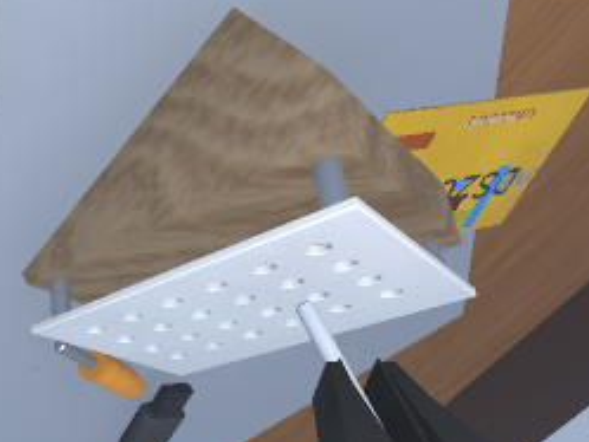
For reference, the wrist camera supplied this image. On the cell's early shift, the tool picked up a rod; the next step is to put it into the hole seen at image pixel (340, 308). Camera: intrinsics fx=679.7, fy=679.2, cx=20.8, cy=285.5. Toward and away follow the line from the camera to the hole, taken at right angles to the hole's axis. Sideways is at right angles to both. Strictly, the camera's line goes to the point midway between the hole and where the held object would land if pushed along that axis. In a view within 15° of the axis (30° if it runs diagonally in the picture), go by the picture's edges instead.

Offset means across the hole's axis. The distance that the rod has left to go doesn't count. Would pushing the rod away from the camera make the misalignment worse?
No
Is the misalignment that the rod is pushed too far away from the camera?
No
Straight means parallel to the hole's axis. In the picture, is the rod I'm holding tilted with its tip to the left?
Yes
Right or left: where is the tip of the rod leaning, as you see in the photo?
left
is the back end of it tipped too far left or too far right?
right
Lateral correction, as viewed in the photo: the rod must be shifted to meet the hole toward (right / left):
Right
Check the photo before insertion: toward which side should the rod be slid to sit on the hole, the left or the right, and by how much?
The right, 7.6 mm
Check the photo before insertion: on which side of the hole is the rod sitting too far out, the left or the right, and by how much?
The left, 7.6 mm
